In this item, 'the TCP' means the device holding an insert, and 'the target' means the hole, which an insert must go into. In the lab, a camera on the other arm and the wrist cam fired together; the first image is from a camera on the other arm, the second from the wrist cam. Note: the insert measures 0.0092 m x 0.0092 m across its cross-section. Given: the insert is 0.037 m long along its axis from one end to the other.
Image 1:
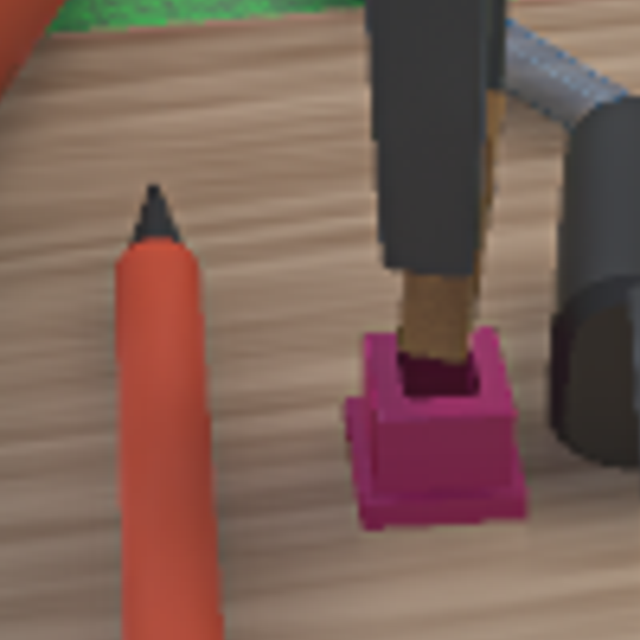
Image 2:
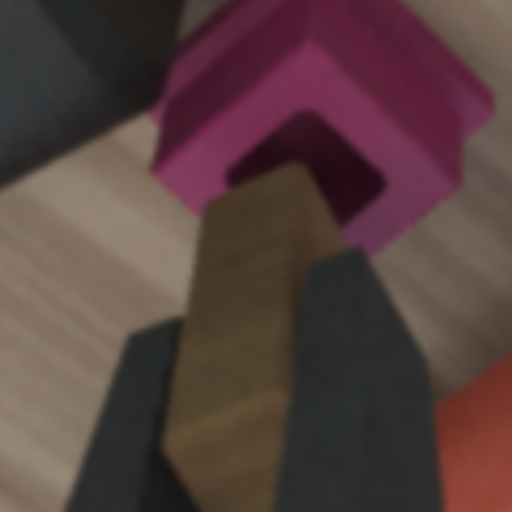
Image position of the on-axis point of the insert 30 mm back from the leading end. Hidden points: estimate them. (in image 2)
x=256, y=417
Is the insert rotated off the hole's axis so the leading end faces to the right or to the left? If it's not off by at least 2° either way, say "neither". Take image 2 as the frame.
neither
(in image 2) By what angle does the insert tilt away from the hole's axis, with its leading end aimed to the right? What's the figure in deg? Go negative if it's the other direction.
-1
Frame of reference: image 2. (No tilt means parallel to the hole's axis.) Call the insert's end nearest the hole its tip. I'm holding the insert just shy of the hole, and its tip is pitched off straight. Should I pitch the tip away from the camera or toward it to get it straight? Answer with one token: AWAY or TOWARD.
TOWARD
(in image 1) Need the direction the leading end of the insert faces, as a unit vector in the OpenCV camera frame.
[-0.10, 0.70, 0.71]
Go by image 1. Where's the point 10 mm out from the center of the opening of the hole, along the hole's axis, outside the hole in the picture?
x=441, y=312
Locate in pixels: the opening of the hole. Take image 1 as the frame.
x=438, y=372
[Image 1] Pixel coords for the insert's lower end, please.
x=435, y=333
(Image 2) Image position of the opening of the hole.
x=305, y=181
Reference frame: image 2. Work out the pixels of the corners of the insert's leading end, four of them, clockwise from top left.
x=197, y=204, x=301, y=159, x=352, y=253, x=250, y=297
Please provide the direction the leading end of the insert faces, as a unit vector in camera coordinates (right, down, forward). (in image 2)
[-0.02, -0.46, 0.89]
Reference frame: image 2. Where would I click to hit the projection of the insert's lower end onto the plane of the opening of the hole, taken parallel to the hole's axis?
x=278, y=205
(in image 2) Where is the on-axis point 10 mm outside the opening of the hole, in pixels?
x=298, y=244
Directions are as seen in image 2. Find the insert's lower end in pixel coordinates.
x=275, y=229
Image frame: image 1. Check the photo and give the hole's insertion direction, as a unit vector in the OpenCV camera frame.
[-0.04, 0.74, 0.67]
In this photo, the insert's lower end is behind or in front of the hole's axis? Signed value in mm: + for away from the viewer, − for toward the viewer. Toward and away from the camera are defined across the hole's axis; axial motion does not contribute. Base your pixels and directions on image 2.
2.5
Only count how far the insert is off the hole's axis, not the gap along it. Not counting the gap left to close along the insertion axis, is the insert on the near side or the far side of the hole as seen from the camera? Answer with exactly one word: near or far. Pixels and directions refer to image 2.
far
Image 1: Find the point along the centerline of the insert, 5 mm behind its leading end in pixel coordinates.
x=439, y=305
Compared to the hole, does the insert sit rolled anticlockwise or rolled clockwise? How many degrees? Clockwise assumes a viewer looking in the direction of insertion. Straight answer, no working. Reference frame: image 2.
clockwise, 17°
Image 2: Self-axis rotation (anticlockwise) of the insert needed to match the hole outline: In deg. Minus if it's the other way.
17
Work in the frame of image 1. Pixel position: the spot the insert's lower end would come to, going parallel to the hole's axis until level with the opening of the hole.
x=434, y=356
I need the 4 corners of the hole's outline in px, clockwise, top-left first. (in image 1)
x=394, y=349, x=471, y=345, x=483, y=395, x=404, y=399
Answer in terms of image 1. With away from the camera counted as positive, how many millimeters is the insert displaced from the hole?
3.1 mm
